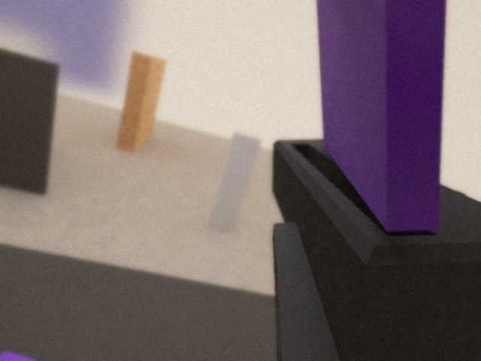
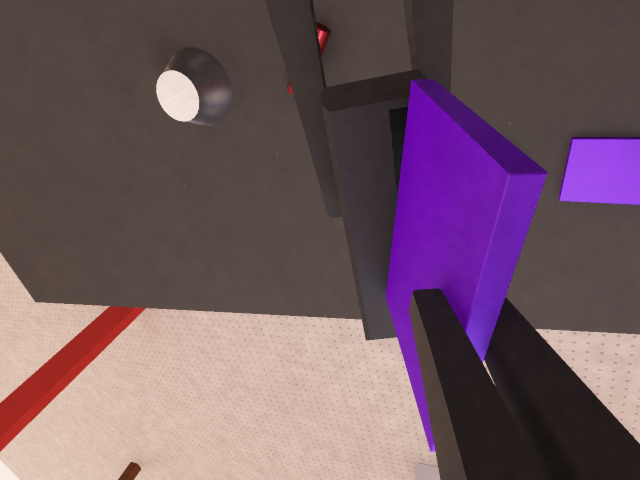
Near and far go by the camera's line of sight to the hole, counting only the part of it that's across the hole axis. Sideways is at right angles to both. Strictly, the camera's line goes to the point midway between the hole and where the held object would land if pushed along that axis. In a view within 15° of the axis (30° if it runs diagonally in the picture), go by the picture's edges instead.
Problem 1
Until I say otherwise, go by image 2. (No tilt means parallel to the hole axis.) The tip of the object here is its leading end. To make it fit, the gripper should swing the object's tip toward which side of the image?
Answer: Right
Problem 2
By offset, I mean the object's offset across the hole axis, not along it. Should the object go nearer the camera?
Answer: No
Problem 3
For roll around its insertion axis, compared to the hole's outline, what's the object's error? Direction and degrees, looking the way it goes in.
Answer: Clockwise 11°
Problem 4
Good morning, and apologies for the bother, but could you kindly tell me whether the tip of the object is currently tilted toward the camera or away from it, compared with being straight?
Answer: Toward
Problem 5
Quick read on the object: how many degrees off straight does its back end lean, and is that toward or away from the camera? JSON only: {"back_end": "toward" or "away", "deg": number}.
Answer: {"back_end": "away", "deg": 4}
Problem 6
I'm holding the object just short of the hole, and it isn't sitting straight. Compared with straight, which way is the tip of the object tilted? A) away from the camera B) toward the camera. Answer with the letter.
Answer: B
